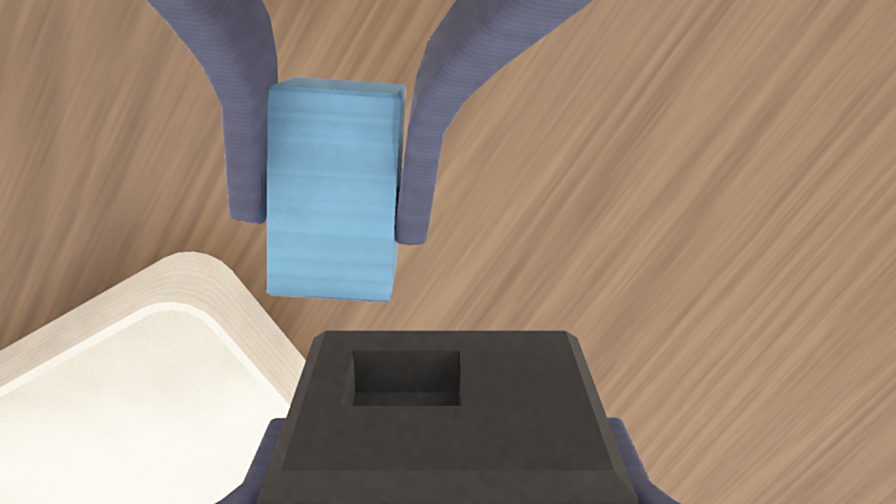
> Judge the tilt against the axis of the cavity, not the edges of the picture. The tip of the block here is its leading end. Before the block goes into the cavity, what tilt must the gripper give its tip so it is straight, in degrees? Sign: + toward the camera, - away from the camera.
-3°
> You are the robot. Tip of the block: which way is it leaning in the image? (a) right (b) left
b
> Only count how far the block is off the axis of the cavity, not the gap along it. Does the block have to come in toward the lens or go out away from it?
out
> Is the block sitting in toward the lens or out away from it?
in
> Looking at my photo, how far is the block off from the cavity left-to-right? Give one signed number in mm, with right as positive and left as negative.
-8.8 mm
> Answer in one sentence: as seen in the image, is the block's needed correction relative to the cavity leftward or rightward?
Its needed correction is rightward.
